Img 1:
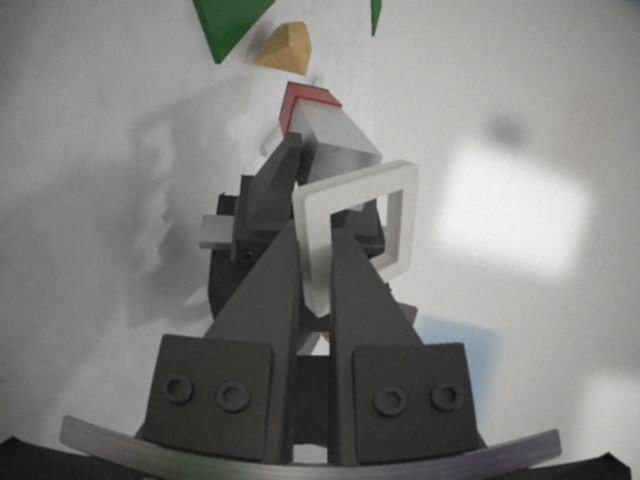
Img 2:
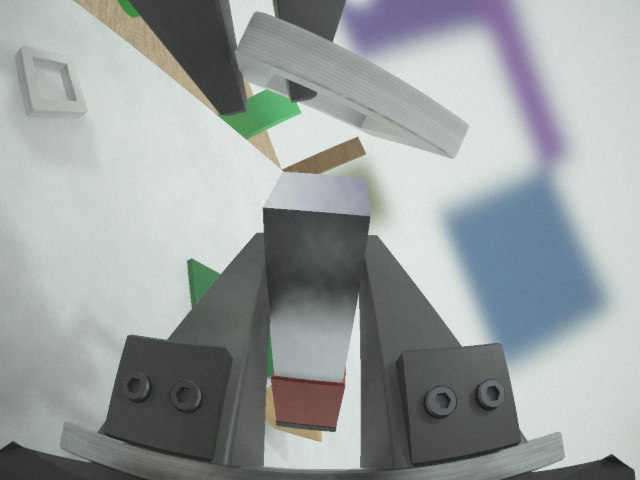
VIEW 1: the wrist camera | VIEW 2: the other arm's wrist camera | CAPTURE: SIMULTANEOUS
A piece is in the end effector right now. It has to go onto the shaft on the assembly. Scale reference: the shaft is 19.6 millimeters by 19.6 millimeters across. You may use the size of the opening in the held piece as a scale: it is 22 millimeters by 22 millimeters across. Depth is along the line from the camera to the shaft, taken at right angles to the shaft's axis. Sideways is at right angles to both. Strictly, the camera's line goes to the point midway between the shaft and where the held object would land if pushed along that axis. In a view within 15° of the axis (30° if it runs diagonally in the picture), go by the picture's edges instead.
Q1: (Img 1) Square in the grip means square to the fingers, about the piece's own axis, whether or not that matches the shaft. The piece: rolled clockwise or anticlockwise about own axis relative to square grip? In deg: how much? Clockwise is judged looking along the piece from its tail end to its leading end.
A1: Anticlockwise, 7°
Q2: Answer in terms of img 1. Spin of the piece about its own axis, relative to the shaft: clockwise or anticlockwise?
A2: Anticlockwise
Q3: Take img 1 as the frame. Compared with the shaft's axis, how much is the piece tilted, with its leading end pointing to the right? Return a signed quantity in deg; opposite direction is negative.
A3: -24
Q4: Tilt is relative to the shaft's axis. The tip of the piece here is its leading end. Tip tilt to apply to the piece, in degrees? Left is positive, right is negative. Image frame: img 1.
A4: -24°
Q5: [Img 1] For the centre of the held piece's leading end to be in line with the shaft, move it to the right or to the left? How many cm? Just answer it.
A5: Right, 0.28 cm
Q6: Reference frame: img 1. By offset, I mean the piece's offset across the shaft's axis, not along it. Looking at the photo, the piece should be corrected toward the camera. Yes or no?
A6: Yes
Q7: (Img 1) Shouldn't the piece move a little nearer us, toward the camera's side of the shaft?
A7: Yes
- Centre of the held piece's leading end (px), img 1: (355, 232)
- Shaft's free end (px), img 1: (341, 179)
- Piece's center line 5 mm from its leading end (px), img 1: (367, 240)
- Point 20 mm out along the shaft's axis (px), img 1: (361, 218)
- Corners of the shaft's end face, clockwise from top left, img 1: (318, 142), (383, 155), (361, 211), (301, 202)
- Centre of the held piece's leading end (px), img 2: (328, 106)
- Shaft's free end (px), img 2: (320, 190)
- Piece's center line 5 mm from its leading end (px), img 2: (340, 81)
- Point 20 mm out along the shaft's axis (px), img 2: (326, 92)
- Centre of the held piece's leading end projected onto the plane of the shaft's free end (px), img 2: (322, 202)
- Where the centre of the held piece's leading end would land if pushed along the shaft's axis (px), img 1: (339, 195)
